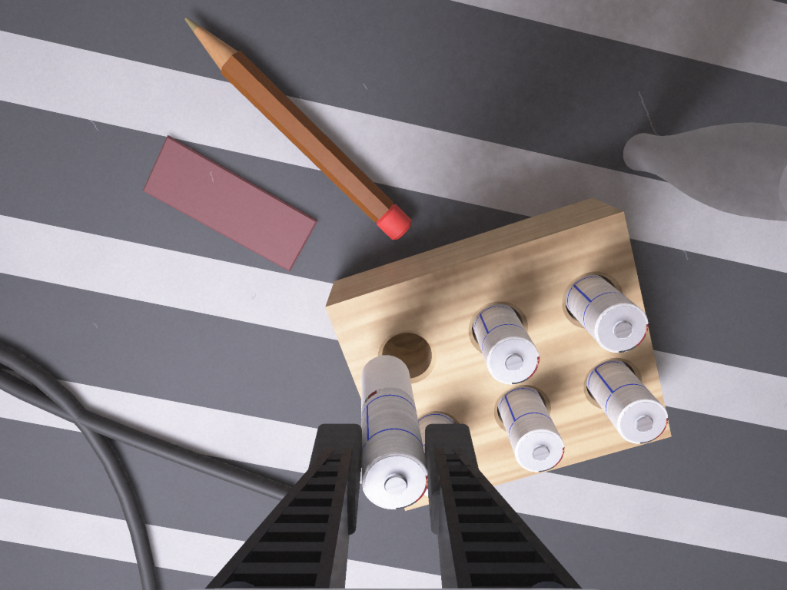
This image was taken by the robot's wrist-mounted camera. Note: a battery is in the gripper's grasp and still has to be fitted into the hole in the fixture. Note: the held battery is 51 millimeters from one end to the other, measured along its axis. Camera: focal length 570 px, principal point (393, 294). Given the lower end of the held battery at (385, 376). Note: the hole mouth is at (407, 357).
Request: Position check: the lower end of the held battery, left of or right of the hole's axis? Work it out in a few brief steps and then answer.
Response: Tip at (385, 376), hole at (407, 357)
Gap along the axis ≈ 13.1 mm
Pushed straight in, it lands at (385, 358)
Its miss has a component of 21.2 px left
Scale that way ≈ 3.16 px/mm
Offset = 21.2 / 3.16 = 6.7 mm
So: left

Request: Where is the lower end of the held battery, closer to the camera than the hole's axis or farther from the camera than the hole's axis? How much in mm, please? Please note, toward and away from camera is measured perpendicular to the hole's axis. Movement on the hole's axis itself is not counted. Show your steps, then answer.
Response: Tip at (385, 376), hole at (407, 357)
Gap along the axis ≈ 13.1 mm
Pushed straight in, it lands at (385, 358)
Its miss has a component of 0.6 px farther from the camera
Scale that way ≈ 2.9 px/mm
Offset = 0.6 / 2.9 = 0.2 mm
So: farther, 0.2 mm

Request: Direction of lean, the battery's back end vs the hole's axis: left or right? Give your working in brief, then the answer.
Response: Tip at (385, 376)
50 mm back along its center line: (395, 482)
If it were straight, that would be at (382, 481)
The difference has a component of 13.5 px right
At about 4.73 px/mm, that's 13.5 / 4.73 = 2.9 mm
Its back end leans asin(2.9 / 50) = 3° that way, so its tip points left
So: right
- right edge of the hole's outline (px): (432, 357)
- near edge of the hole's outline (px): (406, 334)
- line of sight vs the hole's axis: 24 degrees
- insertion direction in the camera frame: [0.00, -0.31, 0.95]
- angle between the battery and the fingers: 3 degrees
